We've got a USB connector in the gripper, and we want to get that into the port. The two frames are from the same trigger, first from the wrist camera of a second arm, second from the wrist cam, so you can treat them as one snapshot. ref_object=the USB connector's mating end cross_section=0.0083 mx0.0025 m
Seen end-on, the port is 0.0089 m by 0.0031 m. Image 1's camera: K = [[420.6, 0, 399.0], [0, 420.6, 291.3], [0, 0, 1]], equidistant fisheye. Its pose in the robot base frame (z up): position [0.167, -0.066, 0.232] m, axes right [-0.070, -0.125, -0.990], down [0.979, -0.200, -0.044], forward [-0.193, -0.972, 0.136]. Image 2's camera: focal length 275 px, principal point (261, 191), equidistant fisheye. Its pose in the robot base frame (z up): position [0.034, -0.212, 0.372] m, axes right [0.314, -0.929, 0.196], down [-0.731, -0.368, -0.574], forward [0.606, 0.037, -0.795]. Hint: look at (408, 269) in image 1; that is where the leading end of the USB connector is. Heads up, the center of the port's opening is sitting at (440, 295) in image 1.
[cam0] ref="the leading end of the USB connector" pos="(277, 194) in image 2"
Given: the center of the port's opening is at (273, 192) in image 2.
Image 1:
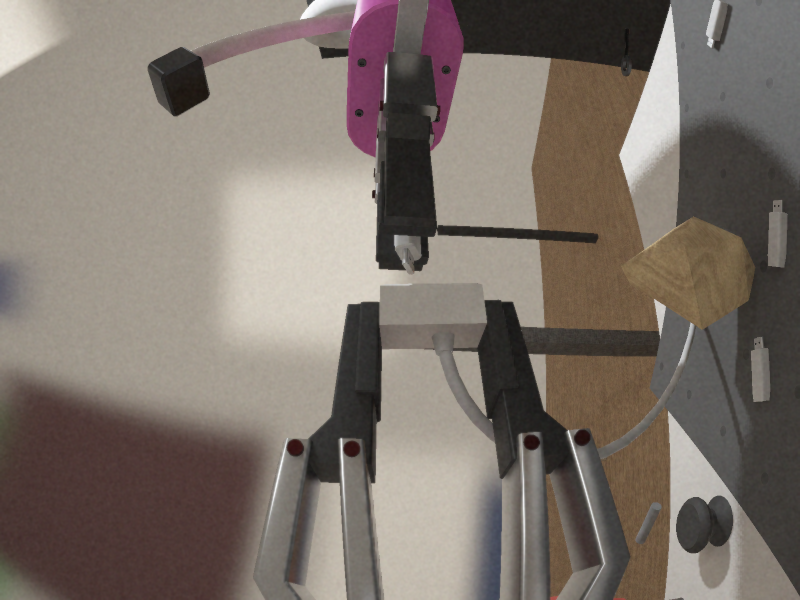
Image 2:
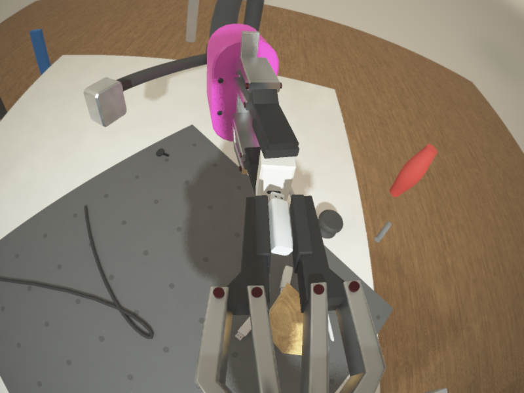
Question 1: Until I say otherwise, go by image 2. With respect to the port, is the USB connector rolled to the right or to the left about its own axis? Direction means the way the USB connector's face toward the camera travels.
right
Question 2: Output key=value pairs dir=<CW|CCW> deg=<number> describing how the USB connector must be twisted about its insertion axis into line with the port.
dir=CCW deg=19
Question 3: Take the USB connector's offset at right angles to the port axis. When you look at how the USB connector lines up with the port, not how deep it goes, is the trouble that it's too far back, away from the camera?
No
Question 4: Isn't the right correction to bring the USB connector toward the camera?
No
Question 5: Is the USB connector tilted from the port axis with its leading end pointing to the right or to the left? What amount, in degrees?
0°
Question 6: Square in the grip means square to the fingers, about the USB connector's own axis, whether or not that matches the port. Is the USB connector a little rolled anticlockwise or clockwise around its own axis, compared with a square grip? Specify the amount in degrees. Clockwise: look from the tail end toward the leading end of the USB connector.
clockwise, 25°
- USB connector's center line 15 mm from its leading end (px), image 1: (407, 237)
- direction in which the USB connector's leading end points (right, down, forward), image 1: [0.01, 0.86, -0.51]
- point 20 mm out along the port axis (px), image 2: (275, 218)
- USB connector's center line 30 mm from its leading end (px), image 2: (281, 239)
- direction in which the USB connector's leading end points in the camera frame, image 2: [-0.02, -0.74, 0.68]
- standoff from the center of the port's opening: 11 mm
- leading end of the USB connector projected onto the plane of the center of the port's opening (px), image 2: (276, 179)
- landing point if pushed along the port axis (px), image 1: (409, 296)
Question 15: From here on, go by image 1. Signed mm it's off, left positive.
11 mm
